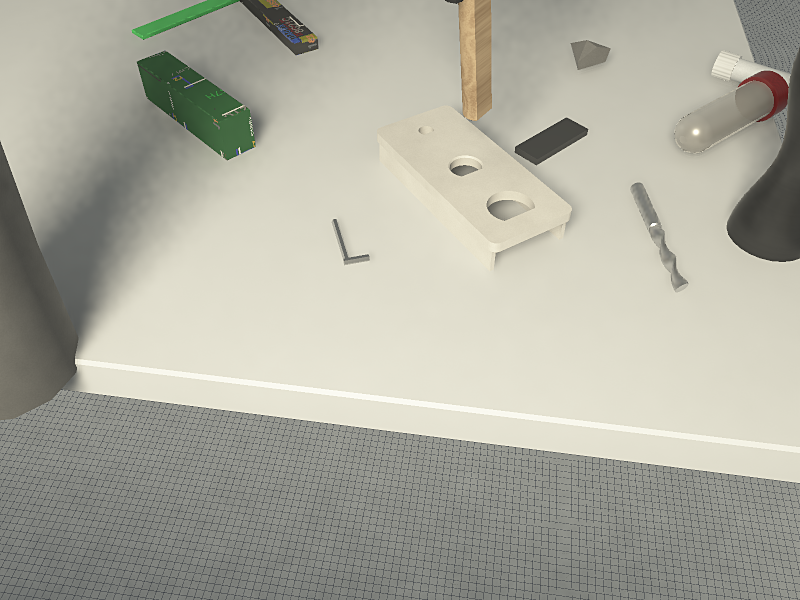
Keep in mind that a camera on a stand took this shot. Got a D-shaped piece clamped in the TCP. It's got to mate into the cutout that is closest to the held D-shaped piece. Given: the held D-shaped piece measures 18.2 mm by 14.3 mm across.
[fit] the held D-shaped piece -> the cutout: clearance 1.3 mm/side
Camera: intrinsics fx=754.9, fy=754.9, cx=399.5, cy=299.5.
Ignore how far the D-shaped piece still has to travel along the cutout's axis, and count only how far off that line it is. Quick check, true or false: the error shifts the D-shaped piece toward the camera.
False

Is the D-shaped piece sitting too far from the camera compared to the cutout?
Yes

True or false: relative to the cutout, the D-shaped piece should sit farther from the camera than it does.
False

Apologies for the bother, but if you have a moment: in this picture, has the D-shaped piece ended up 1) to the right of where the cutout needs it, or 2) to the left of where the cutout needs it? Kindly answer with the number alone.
1

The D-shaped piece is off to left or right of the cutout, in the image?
Right

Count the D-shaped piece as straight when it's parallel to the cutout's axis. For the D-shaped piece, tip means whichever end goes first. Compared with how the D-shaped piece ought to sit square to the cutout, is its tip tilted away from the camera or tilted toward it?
Away from the camera

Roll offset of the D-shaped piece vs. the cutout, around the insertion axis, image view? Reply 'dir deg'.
ccw 18

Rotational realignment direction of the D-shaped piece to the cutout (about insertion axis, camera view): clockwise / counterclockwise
clockwise

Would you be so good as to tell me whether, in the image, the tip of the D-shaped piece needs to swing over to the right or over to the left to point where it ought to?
It needs to swing 5° over to the left.
